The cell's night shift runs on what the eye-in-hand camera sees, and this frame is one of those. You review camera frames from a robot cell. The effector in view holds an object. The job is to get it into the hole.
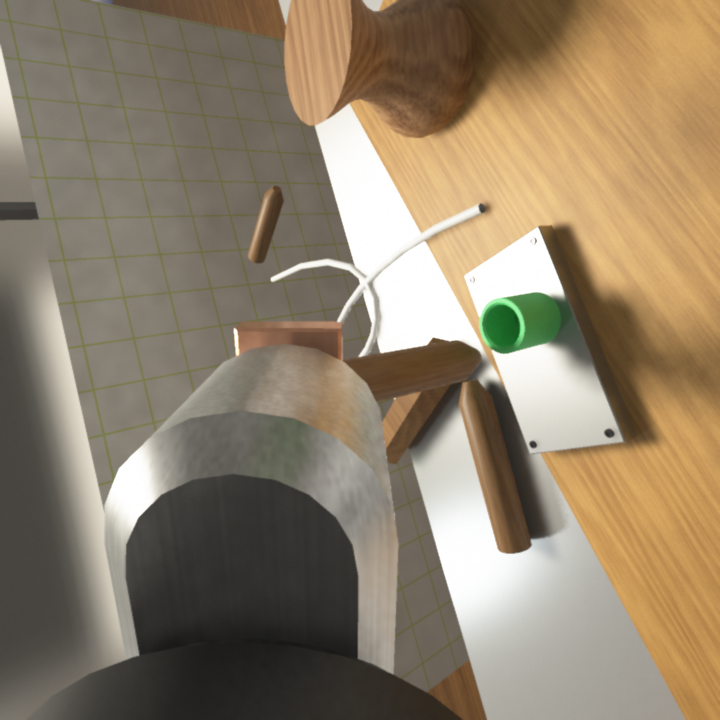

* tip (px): (474, 356)
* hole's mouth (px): (500, 326)
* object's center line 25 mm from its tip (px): (439, 364)
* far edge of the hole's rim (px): (484, 330)
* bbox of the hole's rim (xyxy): [483, 304, 519, 347]
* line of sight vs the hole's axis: 41°
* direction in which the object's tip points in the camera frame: [0.83, -0.15, 0.53]
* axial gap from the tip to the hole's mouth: 5.6 mm
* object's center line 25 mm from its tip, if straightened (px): (438, 366)
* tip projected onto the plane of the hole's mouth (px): (482, 354)

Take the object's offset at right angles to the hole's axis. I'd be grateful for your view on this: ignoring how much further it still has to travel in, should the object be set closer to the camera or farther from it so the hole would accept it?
closer

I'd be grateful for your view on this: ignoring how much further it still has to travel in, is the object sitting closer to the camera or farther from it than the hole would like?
farther

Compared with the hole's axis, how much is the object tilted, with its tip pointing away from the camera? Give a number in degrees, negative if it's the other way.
+1

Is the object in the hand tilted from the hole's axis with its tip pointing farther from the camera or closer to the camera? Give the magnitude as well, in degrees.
1° farther

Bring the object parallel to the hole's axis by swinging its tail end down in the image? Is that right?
yes
